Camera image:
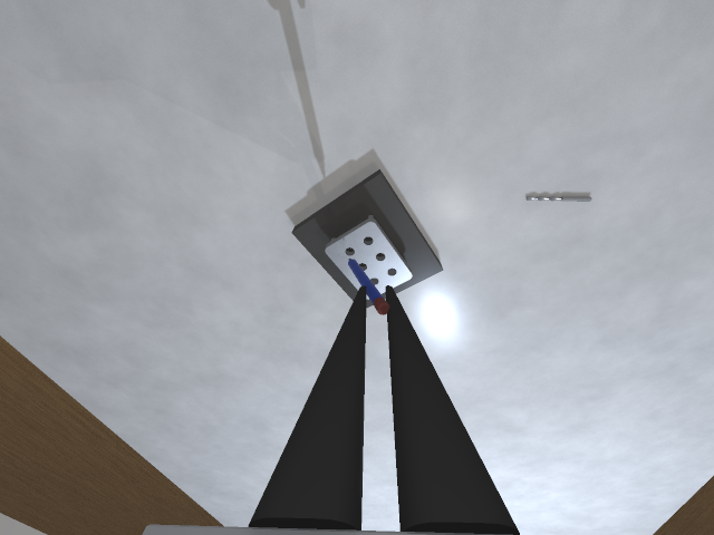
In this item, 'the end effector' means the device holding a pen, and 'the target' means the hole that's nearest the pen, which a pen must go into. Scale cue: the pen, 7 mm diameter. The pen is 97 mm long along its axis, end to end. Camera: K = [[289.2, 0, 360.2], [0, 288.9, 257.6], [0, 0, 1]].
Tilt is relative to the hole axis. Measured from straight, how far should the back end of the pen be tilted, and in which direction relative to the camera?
18°, away from the camera
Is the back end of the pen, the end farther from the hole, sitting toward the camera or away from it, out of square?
Toward the camera
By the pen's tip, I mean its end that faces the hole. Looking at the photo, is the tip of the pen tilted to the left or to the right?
To the left.
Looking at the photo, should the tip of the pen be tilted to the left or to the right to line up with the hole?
To the right.
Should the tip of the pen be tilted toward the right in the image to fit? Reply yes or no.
yes
